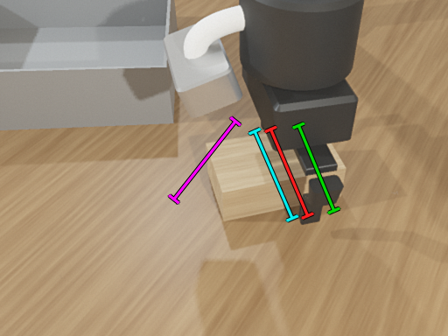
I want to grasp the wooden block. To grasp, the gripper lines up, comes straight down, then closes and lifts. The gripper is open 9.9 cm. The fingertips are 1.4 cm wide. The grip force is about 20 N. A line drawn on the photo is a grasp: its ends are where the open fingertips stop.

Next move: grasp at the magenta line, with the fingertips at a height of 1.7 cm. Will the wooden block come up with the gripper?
No
